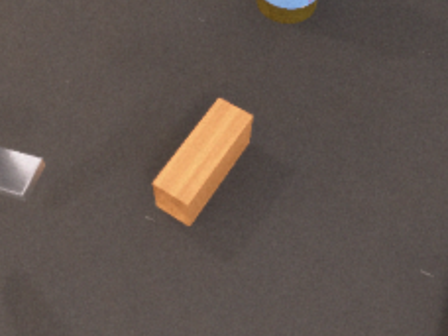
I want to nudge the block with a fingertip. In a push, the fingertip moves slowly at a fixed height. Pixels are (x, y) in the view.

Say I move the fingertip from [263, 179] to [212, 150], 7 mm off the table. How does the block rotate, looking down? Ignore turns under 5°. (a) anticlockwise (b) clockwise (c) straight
a
